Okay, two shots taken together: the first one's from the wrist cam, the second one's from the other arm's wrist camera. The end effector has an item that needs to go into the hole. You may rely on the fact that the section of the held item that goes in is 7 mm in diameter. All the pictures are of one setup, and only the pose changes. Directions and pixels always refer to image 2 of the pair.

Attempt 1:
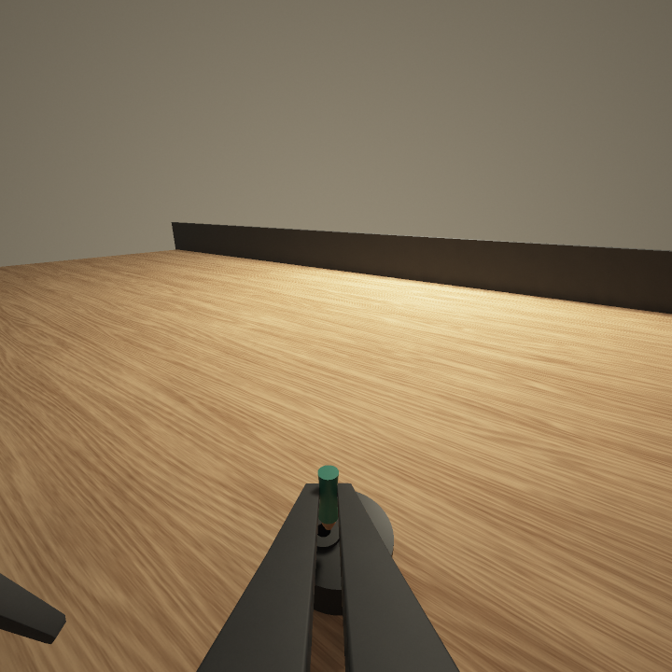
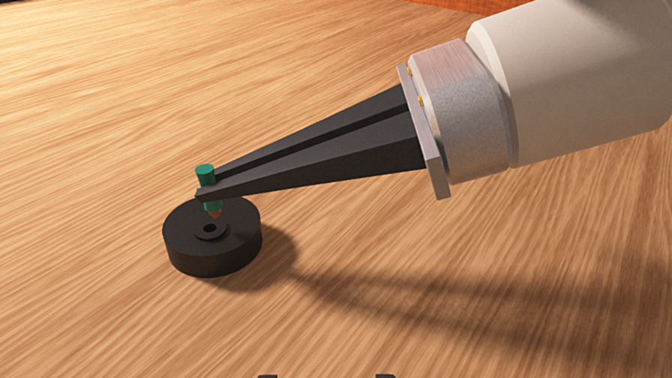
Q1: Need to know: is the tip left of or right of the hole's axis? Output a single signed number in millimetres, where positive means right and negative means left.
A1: +4.5
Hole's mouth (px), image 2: [210, 227]
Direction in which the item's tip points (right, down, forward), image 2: [0.02, 0.80, 0.60]

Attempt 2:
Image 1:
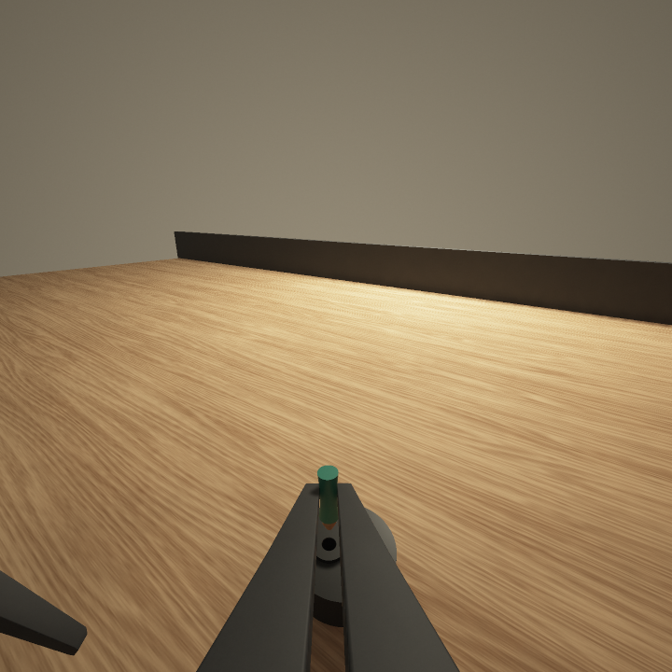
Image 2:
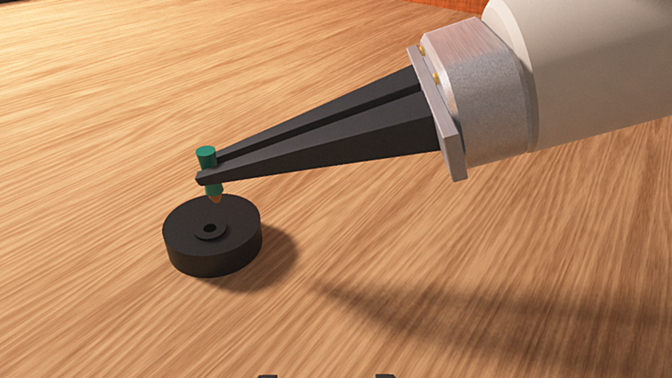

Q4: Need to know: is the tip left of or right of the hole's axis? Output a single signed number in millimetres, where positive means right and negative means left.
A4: +6.2

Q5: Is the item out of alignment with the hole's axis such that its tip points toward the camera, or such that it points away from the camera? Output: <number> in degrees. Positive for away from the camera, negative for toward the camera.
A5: +0.8
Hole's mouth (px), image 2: [210, 227]
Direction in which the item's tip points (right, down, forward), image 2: [0.00, 0.79, 0.61]
